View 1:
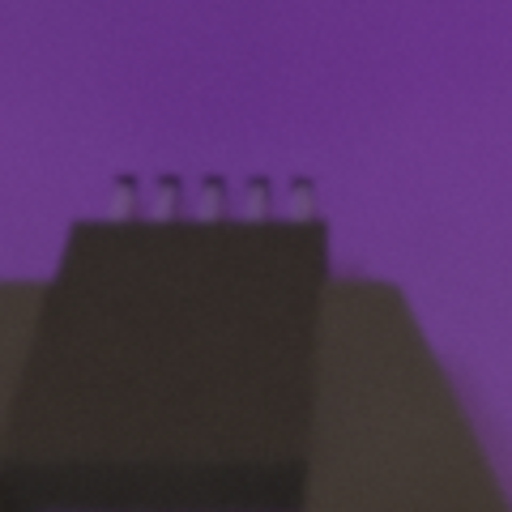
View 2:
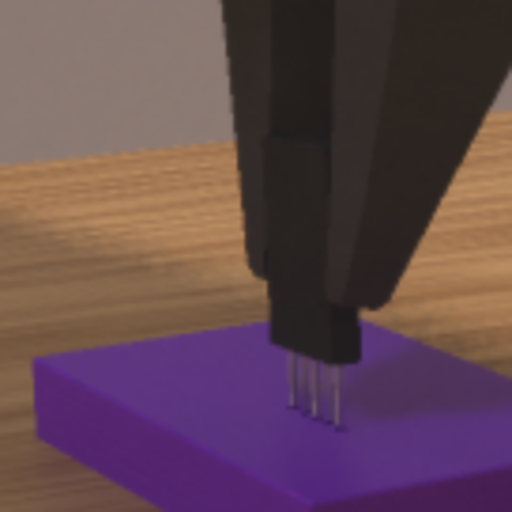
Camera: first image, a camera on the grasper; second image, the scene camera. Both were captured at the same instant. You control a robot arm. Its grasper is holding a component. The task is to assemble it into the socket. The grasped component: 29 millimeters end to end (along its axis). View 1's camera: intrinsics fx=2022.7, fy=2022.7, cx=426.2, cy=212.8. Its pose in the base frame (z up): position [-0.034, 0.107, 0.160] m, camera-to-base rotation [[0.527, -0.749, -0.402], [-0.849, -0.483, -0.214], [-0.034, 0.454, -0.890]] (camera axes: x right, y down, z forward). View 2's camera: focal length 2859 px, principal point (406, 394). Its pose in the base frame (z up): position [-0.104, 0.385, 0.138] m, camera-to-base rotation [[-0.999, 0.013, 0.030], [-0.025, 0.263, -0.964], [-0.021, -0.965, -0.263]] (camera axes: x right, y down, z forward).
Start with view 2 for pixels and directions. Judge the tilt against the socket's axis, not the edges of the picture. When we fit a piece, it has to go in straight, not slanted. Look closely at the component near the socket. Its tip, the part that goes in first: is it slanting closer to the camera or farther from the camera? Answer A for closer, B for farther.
A
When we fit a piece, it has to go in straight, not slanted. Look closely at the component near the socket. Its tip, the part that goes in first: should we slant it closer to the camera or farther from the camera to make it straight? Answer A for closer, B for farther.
B
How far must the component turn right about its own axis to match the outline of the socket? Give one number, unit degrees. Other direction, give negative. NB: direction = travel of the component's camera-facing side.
0
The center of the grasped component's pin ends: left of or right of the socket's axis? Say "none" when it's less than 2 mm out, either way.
none
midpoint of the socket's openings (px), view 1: (214, 187)
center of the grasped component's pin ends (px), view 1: (213, 190)
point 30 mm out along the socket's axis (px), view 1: (127, 489)
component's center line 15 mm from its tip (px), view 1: (186, 325)
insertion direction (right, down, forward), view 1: [0.03, -0.45, 0.89]
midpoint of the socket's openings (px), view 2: (317, 418)
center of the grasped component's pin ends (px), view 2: (317, 414)
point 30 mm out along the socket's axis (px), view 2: (308, 136)
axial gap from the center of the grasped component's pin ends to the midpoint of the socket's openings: 0.3 mm
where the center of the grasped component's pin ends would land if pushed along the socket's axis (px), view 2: (317, 417)
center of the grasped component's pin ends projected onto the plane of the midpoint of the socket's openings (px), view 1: (214, 187)
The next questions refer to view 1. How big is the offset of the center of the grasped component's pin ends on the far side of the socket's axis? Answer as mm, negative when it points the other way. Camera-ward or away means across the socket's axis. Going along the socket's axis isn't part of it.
0.0
